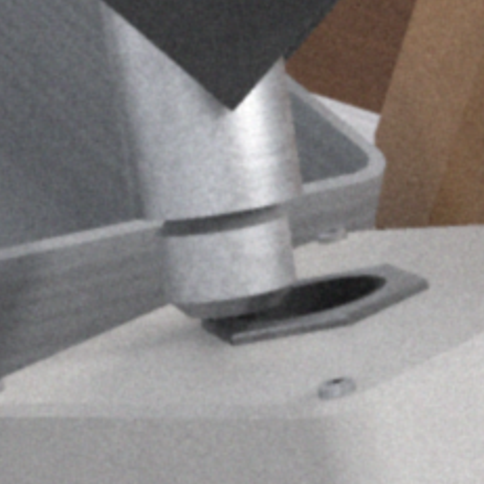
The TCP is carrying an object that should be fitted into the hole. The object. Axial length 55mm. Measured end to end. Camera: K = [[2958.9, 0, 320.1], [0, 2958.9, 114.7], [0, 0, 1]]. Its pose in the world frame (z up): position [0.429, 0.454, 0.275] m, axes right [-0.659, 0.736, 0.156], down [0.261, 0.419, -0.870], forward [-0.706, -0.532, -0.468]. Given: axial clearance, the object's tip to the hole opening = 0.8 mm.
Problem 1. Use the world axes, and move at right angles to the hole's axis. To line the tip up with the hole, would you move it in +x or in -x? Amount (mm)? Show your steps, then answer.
Move right ≈ 10.3 mm, along [-0.72, 0.60, 0.34]
Move away from the camera ≈ -1.4 mm, along [-0.69, -0.63, -0.36]
x: 10.3 × -0.72 + -1.4 × -0.69 = -6.4 mm
Answer: -x, 6.4 mm
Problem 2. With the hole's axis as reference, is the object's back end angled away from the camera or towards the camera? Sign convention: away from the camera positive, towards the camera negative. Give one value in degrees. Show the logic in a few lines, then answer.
Tip at x=234, y=308
20 mm back along its center line: x=211, y=159
If it were straight, that would be at x=198, y=163
The difference has a component of 1.3 px away from the camera
At about 1.15 px/mm, that's 1.3 / 1.15 = 1.1 mm
Its back end leans asin(1.1 / 20) = 3° that way, so its tip points towards the camera
Answer: 3
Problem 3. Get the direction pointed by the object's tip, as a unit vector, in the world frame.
[0.10, 0.48, -0.87]
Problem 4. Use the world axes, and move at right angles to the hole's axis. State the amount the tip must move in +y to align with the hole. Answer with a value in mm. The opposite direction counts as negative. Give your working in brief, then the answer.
Move right ≈ 10.3 mm, along [-0.72, 0.60, 0.34]
Move away from the camera ≈ -1.4 mm, along [-0.69, -0.63, -0.36]
y: 10.3 × 0.6 + -1.4 × -0.63 = 7.1 mm
Answer: 7.1
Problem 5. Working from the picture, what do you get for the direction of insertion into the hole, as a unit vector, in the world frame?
[0.00, 0.49, -0.87]
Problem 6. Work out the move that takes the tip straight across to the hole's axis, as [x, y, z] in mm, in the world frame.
[-6.5, 7.1, 4.0]
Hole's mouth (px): x=312, y=298
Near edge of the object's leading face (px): x=235, y=315
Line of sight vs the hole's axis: 78°
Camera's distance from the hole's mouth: 39.0 cm
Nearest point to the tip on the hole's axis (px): x=310, y=292
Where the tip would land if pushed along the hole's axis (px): x=235, y=314
